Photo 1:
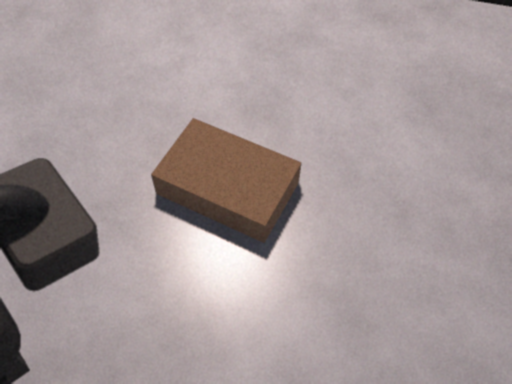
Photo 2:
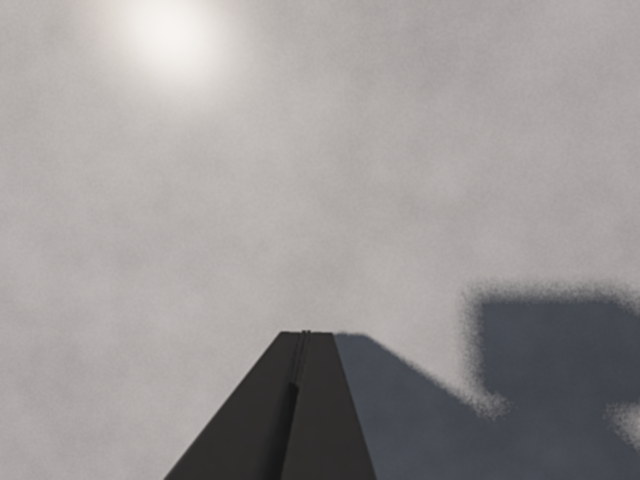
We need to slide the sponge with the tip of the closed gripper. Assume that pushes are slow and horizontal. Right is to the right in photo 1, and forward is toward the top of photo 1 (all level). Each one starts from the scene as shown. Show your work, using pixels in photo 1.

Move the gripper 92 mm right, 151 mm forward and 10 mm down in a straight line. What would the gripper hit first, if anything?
Path of the gripper's tip: (13, 369) to (183, 174)
Height above the table: 25 mm to 14 mm
After 148 mm, a finger hits the sponge at (161, 179).
Answer: The sponge

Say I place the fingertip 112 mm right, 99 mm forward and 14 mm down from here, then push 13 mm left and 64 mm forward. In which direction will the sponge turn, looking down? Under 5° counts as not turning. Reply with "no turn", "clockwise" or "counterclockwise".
Center of mass: (227, 178)
Path: (207, 237) to (194, 165)
Looking along the push, its line passes 23 mm left of the center of mass.
Pushing on the left turns it clockwise.
Answer: clockwise

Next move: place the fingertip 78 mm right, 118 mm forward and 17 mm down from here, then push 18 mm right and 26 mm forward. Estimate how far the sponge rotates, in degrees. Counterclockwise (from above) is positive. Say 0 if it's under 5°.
Center of mass: (227, 178)
Path: (163, 216) to (189, 187)
Looking along the push, its line passes 22 mm left of the center of mass.
Pushing on the left turns it clockwise.
Answer: -18
